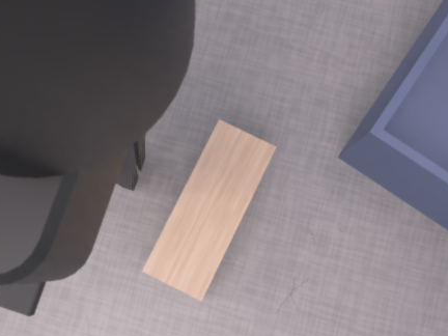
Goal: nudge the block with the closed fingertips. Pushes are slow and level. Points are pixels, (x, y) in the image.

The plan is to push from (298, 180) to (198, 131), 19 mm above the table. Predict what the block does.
It slides, and turns counterclockwise by about 45° (seen from above).
